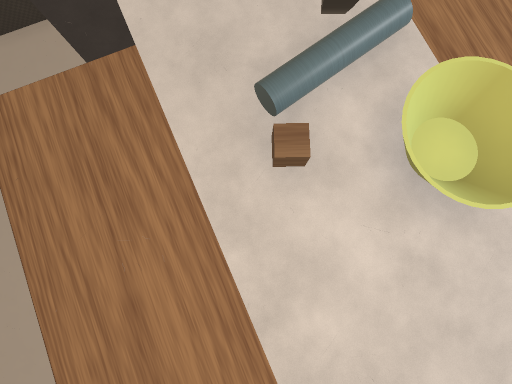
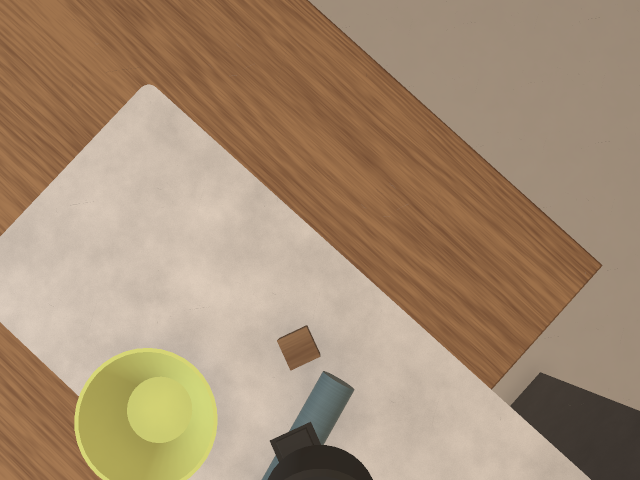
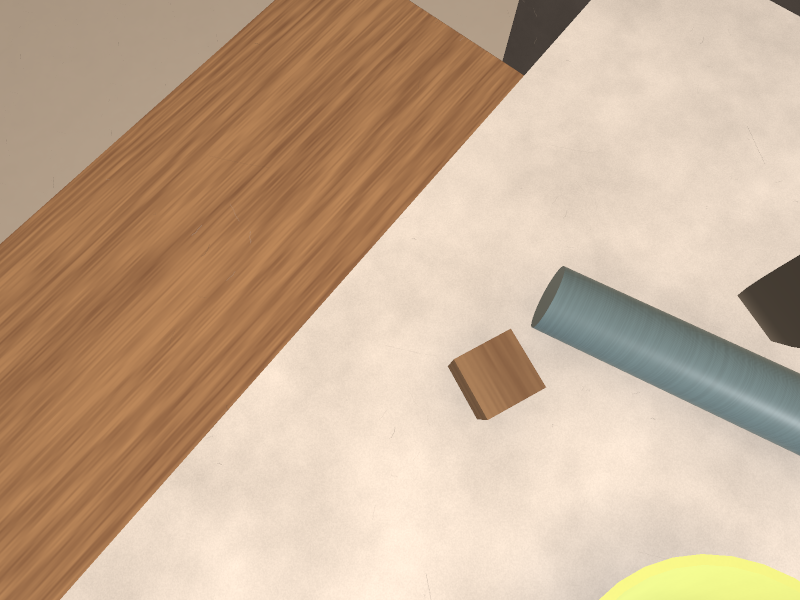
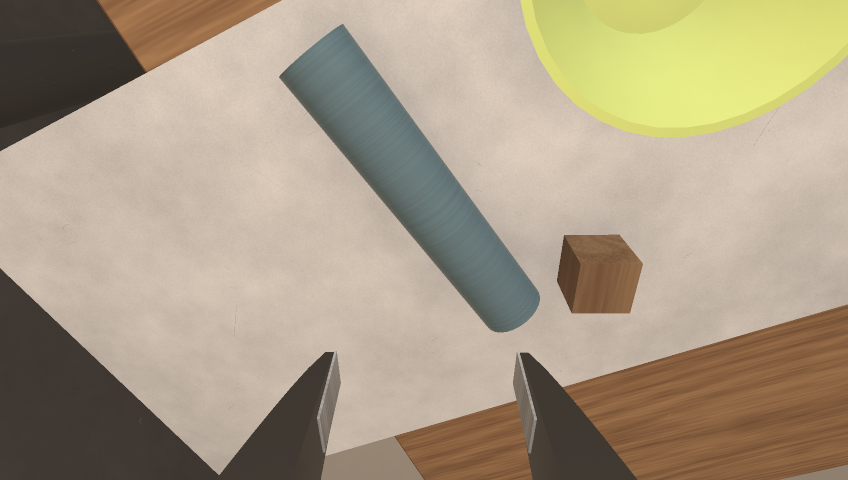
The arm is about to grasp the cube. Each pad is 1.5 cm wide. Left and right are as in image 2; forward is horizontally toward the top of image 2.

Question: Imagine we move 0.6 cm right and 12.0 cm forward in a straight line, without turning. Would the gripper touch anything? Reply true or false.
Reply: false
